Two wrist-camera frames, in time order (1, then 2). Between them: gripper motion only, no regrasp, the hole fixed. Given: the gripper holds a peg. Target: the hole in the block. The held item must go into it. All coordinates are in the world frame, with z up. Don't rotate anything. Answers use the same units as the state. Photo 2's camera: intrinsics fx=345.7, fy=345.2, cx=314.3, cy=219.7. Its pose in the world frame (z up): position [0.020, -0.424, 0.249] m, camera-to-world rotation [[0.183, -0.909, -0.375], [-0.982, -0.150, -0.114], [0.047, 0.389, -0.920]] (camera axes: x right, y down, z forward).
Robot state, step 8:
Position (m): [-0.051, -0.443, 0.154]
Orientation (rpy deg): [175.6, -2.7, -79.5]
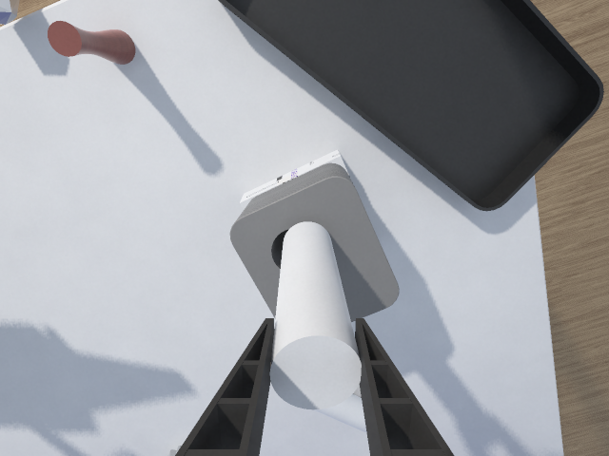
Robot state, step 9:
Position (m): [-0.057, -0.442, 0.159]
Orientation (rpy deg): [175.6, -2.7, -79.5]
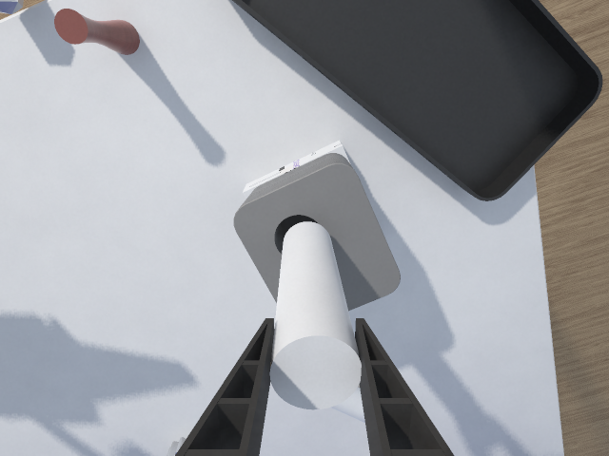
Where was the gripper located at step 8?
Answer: [-0.051, -0.443, 0.154]

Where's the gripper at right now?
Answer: [-0.057, -0.442, 0.159]

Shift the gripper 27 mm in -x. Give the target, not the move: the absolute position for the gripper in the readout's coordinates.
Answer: [-0.084, -0.442, 0.159]
